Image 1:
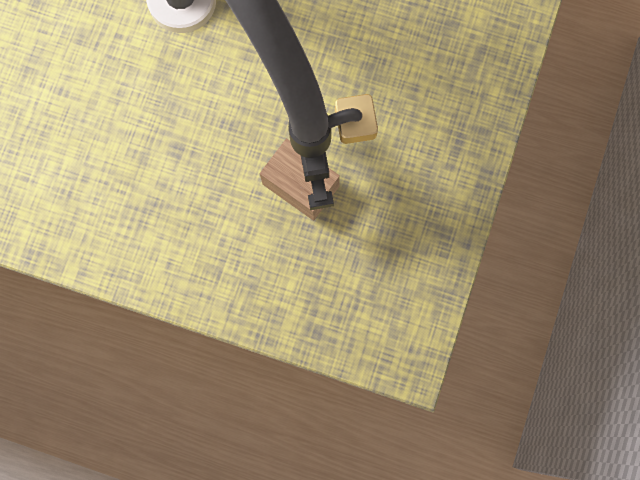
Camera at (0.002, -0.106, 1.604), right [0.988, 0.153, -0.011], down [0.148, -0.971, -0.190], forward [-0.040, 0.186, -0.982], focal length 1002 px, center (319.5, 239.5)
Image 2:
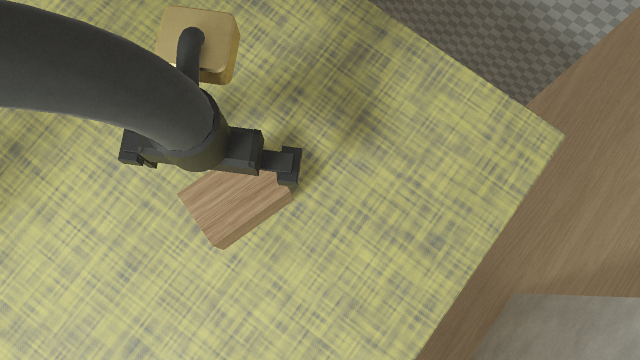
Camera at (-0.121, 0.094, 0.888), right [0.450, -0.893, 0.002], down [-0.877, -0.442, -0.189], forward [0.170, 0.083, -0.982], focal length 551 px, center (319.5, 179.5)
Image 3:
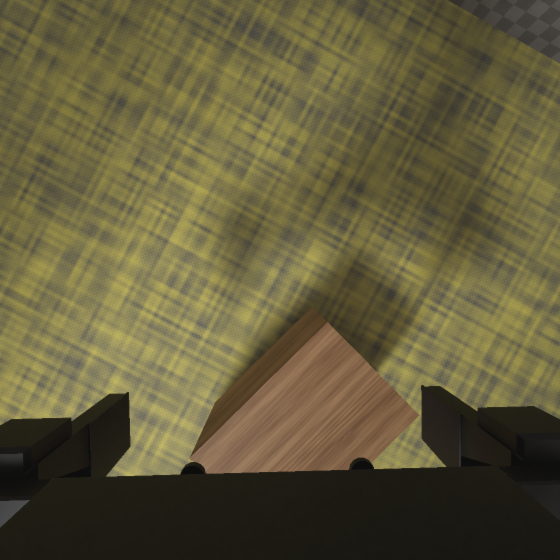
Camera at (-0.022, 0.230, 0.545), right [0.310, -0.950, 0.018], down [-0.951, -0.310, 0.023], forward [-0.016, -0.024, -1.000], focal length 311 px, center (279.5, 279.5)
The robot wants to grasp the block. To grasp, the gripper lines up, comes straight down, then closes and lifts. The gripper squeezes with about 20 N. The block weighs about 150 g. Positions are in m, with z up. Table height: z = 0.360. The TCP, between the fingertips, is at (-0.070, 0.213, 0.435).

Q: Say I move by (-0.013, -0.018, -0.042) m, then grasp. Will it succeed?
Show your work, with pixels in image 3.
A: Open fingertips: (196, 415) and (407, 410)
Their height above the table: 0.034 m
Way in: clear.
The fingers overlap it by 0.023 m from their tips.
Width at the pads: 0.096 m
Once gripped, the pads press on it head-on.
Weight: about 150 g
Center of mass: (299, 407), 0.000 m horizontally from the middle of where it's gripped
The pads can hold that.
Answer: Yes

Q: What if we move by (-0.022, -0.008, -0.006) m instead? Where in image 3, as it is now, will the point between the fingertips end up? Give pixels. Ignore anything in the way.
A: (278, 470)

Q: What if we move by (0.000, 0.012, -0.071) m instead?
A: (256, 353)

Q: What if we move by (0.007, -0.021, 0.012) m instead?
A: (346, 431)

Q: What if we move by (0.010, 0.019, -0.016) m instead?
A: (240, 361)
